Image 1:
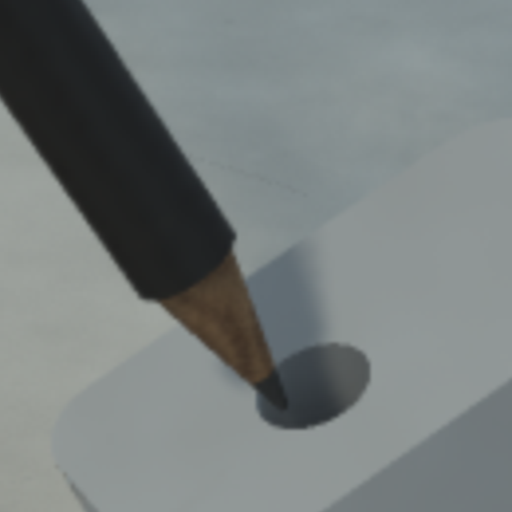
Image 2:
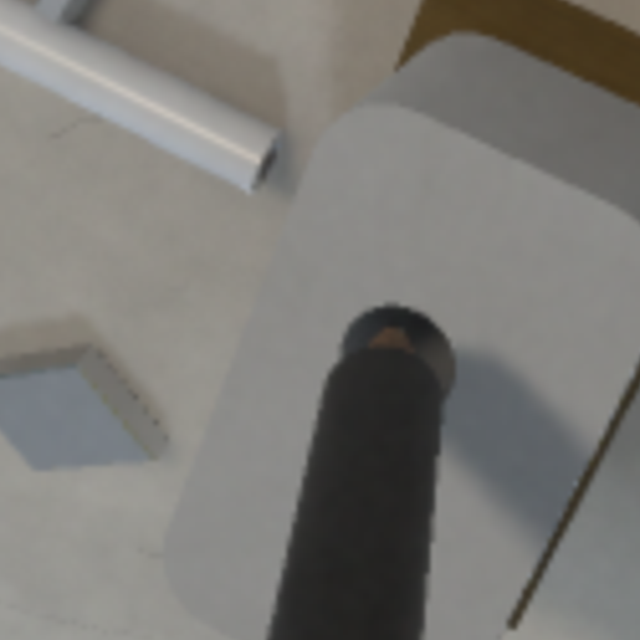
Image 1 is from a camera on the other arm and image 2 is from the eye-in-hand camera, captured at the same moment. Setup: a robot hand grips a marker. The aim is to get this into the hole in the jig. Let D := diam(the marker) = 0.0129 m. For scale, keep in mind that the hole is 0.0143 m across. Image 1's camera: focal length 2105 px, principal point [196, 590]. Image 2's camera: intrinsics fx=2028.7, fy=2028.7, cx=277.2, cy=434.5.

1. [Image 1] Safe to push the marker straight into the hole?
Not yet. Tilt the marker's tail end 8.0° right and 11.3° toward the camera, pivoting on its leading end. Move the marker 4.1 mm right and 3.0 mm away from the camera. Then guide it straight in.
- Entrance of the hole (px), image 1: [313, 385]
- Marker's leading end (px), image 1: [284, 407]
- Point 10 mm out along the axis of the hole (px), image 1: [284, 323]
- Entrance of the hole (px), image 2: [397, 362]
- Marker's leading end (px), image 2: [394, 326]
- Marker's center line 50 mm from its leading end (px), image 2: [364, 521]
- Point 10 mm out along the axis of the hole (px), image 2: [371, 394]
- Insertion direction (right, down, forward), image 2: [0.34, -0.39, 0.85]
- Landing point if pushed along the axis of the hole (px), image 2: [397, 322]
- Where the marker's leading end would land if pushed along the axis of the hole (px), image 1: [288, 415]
